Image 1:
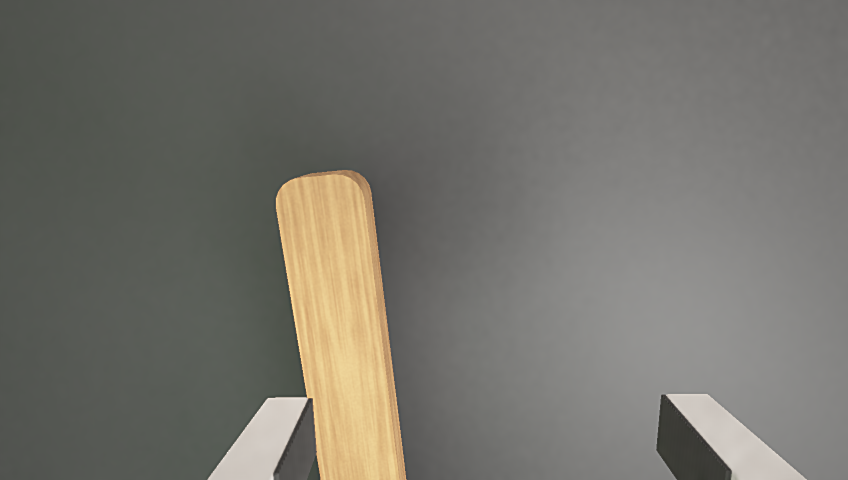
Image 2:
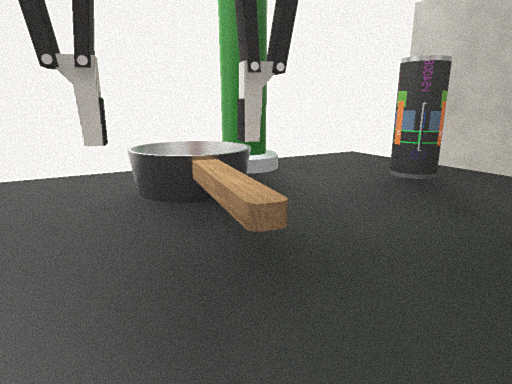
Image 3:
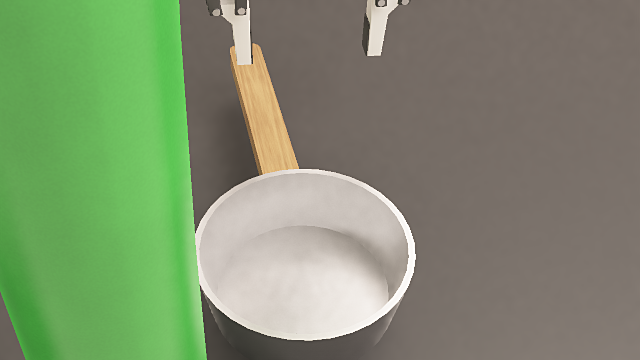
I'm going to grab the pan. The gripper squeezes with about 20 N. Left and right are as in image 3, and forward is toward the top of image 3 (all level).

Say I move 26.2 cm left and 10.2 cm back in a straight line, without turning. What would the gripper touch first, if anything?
Nothing
